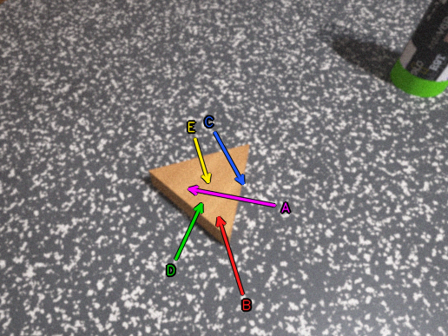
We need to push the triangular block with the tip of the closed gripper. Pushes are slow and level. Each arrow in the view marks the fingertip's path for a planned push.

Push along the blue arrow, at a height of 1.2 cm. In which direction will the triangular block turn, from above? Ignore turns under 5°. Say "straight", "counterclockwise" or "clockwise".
clockwise
